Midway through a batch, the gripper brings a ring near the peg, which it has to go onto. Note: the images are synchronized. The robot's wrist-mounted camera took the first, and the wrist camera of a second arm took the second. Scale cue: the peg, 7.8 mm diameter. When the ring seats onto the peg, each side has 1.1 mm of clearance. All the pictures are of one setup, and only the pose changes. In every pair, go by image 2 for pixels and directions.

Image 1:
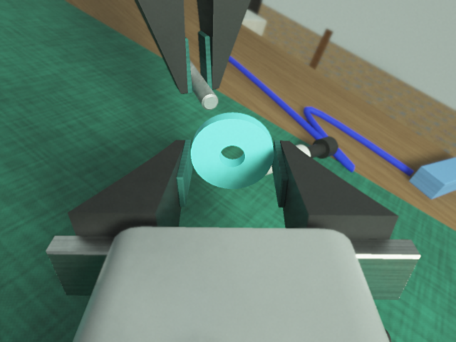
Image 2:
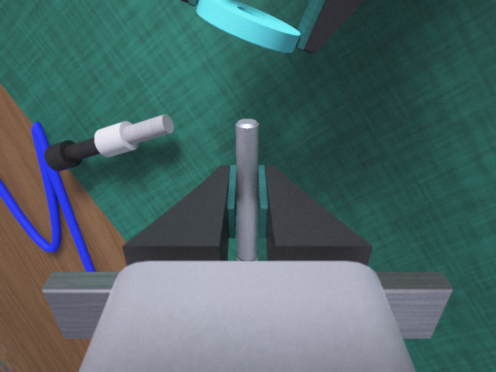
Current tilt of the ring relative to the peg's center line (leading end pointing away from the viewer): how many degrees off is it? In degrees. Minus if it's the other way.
+4.3
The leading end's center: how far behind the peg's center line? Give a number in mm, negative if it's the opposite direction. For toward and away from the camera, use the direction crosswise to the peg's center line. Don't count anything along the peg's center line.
+7.2
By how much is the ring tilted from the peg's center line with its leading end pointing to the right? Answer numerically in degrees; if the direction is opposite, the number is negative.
-20.7

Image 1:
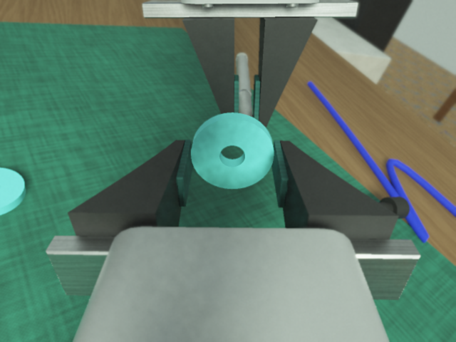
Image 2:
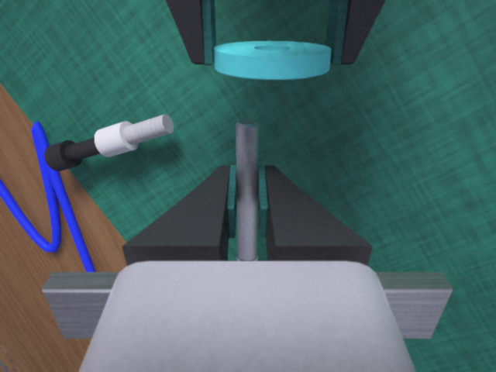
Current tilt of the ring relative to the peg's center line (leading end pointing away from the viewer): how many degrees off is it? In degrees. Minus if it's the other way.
0.0
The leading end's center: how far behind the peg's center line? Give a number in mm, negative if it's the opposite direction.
-8.4
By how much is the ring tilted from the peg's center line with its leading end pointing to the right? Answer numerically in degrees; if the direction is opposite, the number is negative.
0.0
